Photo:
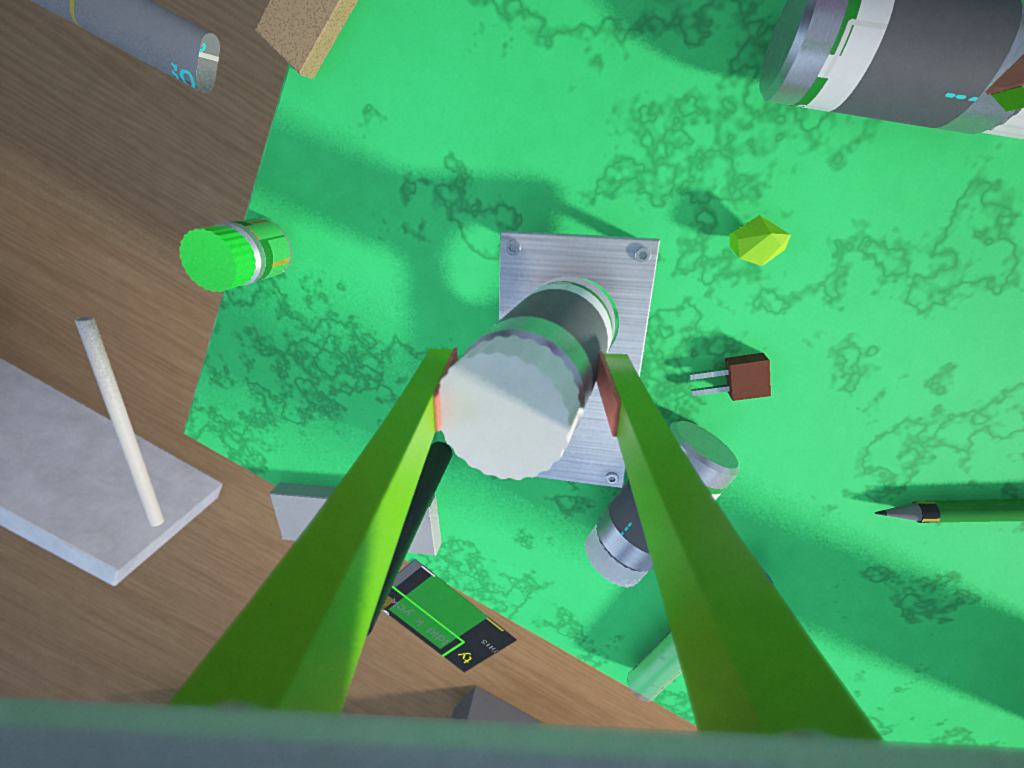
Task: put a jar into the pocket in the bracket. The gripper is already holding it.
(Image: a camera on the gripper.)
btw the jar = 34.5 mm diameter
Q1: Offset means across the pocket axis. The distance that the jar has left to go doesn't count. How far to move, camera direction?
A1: 4.9 mm away from the camera.

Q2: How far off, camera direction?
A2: 4.9 mm too close to the camera.

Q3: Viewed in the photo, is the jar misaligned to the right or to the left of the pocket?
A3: Left

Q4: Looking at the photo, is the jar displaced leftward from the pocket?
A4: Yes

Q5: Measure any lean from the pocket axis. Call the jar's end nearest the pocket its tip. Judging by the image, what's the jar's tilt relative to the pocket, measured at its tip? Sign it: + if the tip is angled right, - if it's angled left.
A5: 8°

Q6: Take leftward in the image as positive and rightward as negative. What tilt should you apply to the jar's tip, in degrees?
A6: 8°

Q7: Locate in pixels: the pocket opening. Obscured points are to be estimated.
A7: (571, 323)

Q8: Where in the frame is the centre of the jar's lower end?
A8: (569, 321)

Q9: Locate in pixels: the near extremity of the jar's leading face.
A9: (577, 281)

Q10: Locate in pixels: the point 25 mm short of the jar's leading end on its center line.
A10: (554, 342)

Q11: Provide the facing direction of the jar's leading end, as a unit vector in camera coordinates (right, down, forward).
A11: [0.30, -0.39, 0.87]

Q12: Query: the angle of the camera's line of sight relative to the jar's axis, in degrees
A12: 20

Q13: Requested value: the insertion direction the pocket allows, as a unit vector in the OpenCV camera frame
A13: [0.17, -0.41, 0.90]

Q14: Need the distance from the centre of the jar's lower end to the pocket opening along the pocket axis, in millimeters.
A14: 13.7

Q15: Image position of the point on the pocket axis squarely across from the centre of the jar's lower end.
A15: (569, 334)

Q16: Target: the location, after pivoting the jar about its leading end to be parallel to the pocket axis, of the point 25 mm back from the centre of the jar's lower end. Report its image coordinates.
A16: (564, 343)
